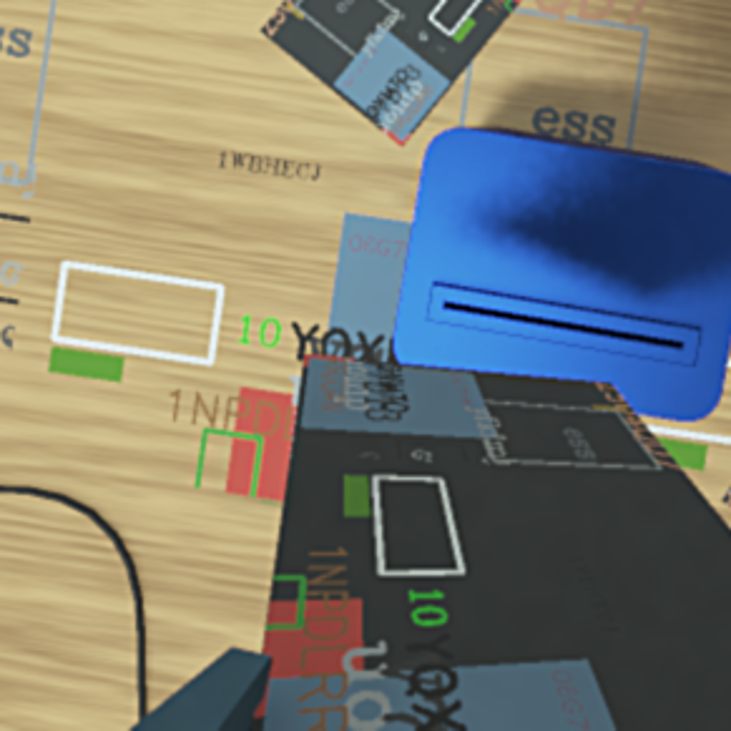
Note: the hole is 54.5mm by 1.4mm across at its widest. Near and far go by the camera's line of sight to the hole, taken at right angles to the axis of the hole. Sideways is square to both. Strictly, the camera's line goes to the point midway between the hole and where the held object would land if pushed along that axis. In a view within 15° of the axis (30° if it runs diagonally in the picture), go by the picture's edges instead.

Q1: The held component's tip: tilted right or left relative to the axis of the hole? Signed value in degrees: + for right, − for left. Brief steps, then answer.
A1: Tip at [469, 371]
50 mm back along its center line: [546, 567]
If it were straight, that would be at [373, 545]
The difference has a component of 171.1 px right
At about 9.62 px/mm, that's 171.1 / 9.62 = 17.8 mm
Its tail end leans asin(17.8 / 50) = 21° that way, so its tip points left
So: -21

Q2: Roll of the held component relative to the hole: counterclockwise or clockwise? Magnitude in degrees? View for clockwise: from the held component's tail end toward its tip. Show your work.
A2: Across its tip, its midline runs from [313, 356] to [603, 383]
Matched to the hole, that would run from [311, 366] to [605, 375]
So it's rolled about 4° clockwise
So: 4° clockwise

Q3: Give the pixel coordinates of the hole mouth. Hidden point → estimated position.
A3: [563, 325]

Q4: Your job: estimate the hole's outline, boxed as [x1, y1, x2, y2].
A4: [448, 302, 679, 348]

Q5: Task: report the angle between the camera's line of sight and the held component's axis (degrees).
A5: 26

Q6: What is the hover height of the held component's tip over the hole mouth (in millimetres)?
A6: 35.9

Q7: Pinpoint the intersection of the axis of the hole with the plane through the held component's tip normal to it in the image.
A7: [551, 385]

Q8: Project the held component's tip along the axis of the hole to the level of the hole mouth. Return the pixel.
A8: [500, 314]

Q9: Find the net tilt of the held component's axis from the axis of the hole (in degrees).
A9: 21
